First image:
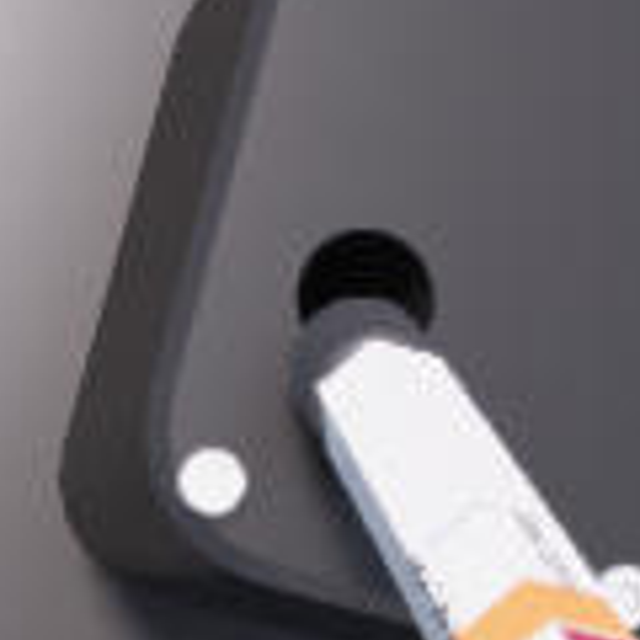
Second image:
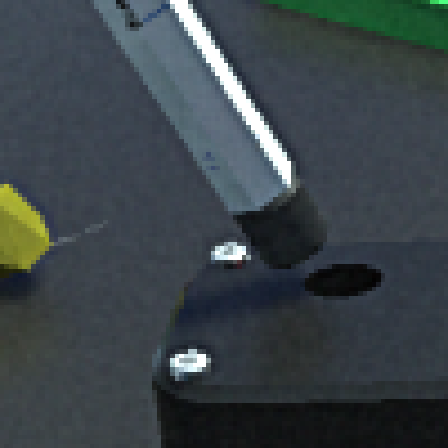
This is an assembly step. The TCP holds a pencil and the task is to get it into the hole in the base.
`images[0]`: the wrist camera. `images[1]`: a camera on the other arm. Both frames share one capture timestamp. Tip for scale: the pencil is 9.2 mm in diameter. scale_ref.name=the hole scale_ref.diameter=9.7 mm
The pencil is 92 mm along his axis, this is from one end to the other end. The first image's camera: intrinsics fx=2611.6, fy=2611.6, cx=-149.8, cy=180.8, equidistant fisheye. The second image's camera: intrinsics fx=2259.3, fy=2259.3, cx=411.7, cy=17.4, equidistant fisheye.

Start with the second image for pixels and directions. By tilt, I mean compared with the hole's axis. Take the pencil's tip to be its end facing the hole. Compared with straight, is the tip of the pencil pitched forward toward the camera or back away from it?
The tip is pitched back away from the camera.
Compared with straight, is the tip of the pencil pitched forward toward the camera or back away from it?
The tip is pitched back away from the camera.
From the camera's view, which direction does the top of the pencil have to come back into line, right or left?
Right
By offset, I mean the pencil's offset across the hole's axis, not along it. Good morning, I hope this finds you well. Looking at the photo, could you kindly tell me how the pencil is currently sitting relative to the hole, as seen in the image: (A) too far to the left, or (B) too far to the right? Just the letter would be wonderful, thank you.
A
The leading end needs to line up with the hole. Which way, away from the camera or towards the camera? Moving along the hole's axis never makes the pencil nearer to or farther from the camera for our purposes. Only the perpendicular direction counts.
Towards
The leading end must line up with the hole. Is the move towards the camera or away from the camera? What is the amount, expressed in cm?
0.12 cm towards
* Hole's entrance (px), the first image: x=365, y=298
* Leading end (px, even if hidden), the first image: x=355, y=358
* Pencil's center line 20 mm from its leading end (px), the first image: x=423, y=469
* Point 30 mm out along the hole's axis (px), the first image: x=476, y=235
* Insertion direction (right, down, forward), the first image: [-0.02, 0.16, 0.99]
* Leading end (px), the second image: x=300, y=249
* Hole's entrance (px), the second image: x=342, y=280
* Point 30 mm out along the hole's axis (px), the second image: x=319, y=45
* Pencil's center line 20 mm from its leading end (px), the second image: x=215, y=119
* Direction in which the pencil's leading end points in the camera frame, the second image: [0.48, 0.80, 0.36]
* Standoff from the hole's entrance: 0.41 cm
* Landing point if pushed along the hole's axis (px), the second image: x=303, y=280
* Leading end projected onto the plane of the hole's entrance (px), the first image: x=342, y=364
